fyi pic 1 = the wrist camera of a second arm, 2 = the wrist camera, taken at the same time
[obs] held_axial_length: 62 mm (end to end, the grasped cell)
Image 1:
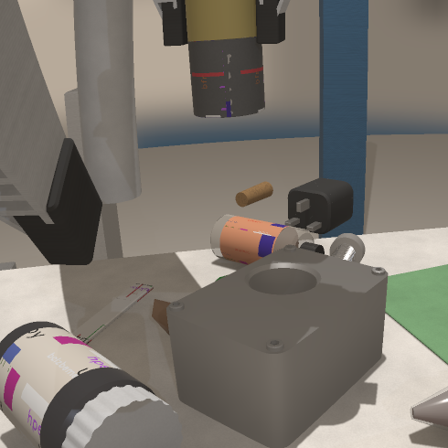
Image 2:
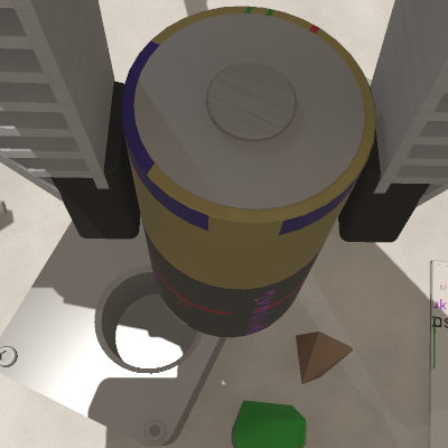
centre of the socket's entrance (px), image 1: (282, 277)
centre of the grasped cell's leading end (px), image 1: (229, 111)
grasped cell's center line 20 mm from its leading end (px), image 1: (226, 68)
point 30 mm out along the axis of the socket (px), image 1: (281, 219)
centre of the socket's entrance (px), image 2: (150, 317)
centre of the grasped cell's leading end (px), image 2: (228, 263)
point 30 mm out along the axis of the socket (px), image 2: (141, 298)
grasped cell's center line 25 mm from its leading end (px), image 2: (235, 217)
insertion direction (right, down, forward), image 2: [-0.07, 0.32, 0.95]
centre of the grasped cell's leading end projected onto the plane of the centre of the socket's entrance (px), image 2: (221, 327)
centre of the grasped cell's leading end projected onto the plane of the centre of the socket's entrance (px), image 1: (236, 271)

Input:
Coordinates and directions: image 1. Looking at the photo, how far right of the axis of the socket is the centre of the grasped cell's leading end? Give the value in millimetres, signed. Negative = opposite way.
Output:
-22.9

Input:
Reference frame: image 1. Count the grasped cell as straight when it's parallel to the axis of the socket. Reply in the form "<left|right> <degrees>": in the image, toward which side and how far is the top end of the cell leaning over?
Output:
left 1.9

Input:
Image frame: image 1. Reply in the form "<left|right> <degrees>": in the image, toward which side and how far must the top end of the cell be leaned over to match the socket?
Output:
right 1.9

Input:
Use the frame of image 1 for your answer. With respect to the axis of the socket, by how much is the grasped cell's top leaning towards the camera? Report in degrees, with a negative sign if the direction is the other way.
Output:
3.4

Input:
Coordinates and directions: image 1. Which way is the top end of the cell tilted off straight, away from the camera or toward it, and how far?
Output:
Toward the camera, 3.4 degrees

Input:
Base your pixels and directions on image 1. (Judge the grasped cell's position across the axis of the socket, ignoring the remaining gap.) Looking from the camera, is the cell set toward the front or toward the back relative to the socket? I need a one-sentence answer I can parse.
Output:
It is set toward the back.

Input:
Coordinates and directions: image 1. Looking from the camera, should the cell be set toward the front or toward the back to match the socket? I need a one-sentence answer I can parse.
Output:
It should be set toward the front.
